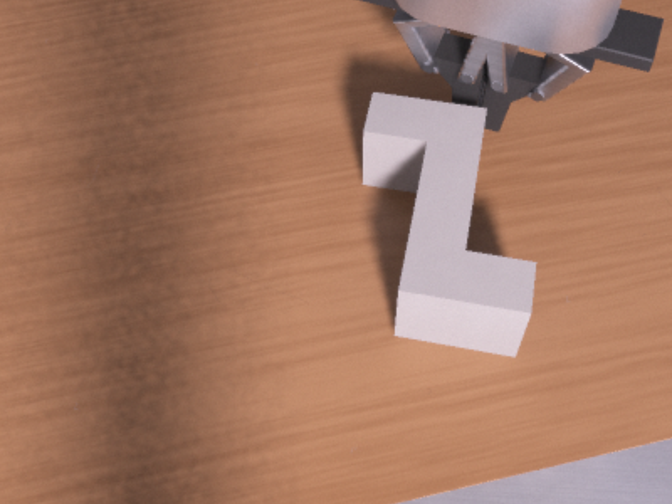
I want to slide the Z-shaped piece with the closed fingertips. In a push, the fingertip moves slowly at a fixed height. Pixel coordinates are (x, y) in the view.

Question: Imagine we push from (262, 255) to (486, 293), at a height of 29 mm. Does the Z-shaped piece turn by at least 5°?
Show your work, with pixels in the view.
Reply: In the view, it goes mostly right.
The center of mass is at (441, 219). Projected to the push's height, it's at (444, 200).
The push's line passes below the center of mass.
Pushing right, below the center of mass, turns it counterclockwise.
Answer: Yes.
